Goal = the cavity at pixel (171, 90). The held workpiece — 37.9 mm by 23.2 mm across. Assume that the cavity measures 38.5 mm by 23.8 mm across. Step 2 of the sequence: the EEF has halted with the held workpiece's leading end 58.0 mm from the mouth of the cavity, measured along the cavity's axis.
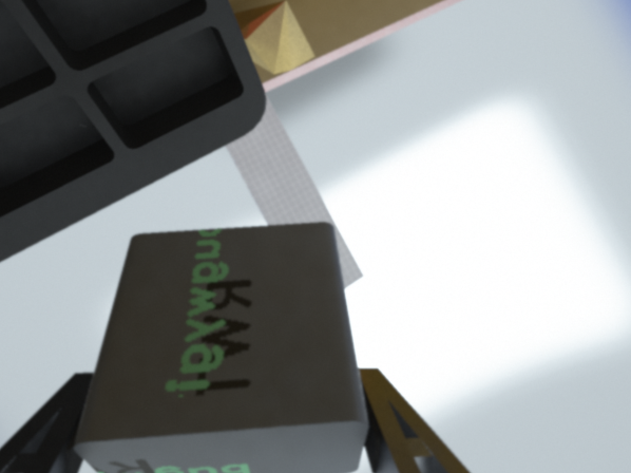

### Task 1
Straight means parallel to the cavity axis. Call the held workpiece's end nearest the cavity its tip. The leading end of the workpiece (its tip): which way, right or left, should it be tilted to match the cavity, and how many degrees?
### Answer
Left, 21°
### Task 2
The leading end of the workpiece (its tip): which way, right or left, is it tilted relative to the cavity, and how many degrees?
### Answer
Right, 21°
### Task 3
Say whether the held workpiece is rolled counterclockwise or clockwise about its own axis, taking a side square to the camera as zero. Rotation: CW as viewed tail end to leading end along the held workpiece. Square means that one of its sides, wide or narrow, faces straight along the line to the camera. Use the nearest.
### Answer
counterclockwise
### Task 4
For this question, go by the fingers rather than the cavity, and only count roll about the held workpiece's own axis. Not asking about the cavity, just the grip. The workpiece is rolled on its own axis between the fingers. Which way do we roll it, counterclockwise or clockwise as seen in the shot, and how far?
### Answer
Clockwise, 7°
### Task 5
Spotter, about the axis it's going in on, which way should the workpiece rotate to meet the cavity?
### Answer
Counterclockwise
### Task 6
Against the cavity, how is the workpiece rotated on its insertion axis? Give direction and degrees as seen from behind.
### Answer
Clockwise 15°
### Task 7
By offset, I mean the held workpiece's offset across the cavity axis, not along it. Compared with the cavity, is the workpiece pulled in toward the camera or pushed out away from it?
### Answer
Pushed out
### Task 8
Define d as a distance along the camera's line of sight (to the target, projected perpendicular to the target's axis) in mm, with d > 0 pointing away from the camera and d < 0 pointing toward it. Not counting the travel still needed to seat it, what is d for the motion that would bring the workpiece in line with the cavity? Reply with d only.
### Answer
-12.9
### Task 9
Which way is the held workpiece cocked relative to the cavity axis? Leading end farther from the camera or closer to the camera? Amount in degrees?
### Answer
3° closer
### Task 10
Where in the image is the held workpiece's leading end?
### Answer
(238, 265)
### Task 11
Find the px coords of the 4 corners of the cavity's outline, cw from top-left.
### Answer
(82, 85), (215, 22), (246, 93), (129, 152)
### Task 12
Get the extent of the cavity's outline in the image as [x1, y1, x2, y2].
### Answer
[82, 22, 246, 152]
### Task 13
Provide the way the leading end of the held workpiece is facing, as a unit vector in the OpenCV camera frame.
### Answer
[-0.07, -0.64, 0.76]
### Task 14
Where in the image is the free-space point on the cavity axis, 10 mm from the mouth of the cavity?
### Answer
(178, 105)
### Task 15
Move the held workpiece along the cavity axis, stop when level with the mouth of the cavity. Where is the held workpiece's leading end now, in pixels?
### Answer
(180, 129)
